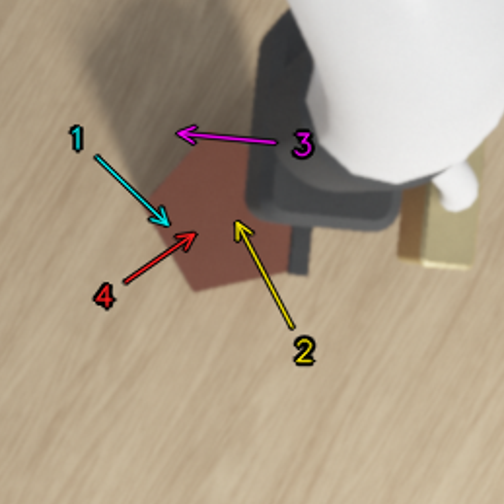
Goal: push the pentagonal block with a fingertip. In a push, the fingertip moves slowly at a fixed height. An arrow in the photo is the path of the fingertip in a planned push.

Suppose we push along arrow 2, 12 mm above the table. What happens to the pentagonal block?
It slides, and turns counterclockwise by about 10° (seen from above).
